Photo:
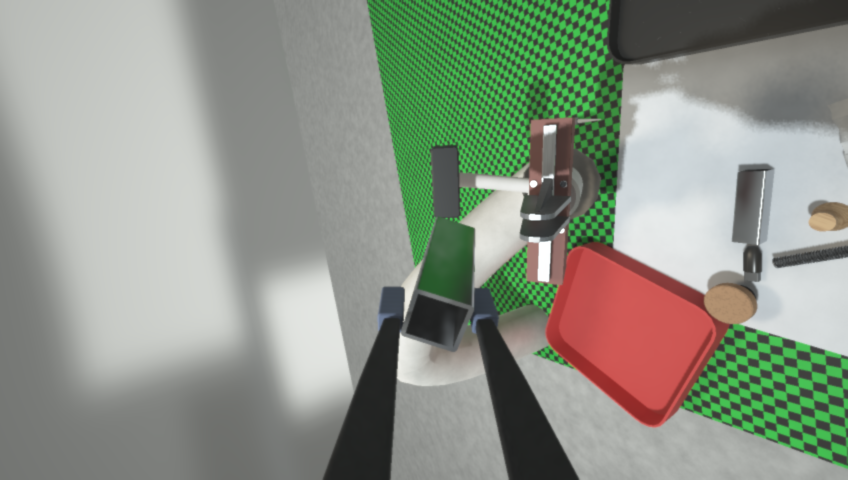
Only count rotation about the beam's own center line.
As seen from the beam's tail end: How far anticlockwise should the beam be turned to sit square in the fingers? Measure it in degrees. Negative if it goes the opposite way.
13.9
